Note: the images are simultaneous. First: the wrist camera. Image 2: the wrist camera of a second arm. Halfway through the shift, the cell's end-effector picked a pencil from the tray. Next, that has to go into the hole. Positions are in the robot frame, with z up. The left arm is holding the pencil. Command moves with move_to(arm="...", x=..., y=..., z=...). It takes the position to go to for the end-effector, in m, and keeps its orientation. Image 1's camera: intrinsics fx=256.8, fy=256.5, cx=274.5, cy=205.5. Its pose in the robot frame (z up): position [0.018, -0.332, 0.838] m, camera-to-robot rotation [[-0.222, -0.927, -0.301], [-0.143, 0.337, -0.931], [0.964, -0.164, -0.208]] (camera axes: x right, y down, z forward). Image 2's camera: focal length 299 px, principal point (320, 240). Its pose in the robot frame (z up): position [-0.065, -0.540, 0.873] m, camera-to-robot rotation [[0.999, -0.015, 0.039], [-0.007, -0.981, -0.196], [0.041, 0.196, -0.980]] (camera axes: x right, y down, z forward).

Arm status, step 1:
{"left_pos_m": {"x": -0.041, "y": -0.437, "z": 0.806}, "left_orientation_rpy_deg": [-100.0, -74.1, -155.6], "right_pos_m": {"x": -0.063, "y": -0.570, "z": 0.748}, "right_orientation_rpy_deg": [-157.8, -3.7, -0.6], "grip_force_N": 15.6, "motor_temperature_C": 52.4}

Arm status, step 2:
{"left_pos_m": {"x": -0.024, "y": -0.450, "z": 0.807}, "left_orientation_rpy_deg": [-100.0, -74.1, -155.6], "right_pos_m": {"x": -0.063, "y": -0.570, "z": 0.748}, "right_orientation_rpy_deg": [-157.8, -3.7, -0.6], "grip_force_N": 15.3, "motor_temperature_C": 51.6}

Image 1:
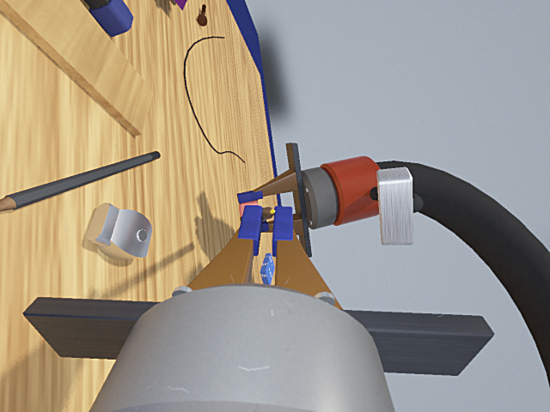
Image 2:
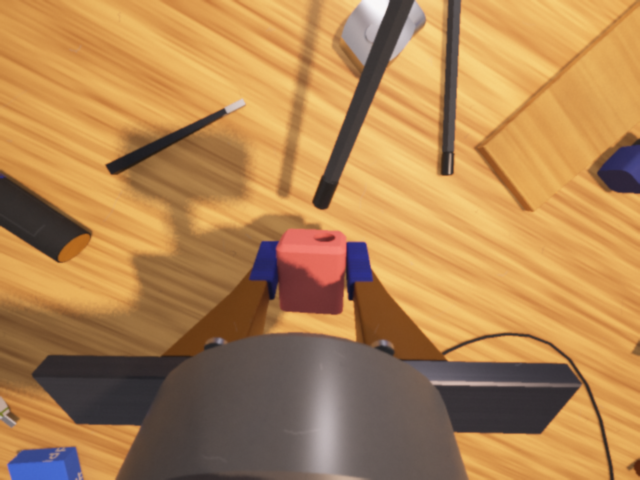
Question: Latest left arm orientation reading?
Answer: [-100.0, -74.1, -155.6]
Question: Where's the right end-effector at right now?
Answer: {"x": -0.063, "y": -0.570, "z": 0.748}
